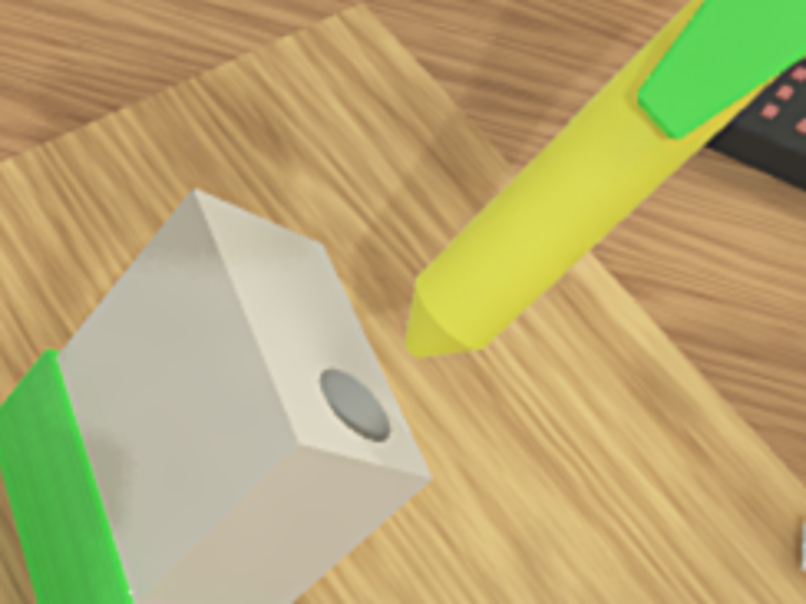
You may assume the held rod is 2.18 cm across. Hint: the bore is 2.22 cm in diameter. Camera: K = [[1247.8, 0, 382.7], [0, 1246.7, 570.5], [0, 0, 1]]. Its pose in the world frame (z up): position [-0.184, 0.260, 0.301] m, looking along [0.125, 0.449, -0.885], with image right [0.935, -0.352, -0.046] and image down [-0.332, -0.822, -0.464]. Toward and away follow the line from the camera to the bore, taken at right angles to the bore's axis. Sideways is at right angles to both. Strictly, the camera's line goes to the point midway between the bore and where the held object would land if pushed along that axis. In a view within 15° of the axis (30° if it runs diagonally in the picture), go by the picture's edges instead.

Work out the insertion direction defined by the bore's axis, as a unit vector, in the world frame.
[-0.73, 0.00, -0.68]

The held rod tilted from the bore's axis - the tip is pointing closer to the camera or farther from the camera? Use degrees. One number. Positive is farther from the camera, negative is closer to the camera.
0

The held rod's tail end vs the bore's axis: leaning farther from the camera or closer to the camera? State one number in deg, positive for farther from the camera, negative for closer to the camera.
0

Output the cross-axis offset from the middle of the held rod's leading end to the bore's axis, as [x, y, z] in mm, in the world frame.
[0.0, 0.0, 0.0]

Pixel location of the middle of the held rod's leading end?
[412, 349]

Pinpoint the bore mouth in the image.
[355, 405]

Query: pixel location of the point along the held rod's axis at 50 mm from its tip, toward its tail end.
[573, 193]

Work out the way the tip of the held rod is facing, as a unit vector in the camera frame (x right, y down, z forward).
[-0.66, 0.56, 0.51]

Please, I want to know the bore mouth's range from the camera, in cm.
29.8 cm

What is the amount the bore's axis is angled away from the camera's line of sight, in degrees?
64°

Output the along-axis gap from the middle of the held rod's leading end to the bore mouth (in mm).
20.3 mm
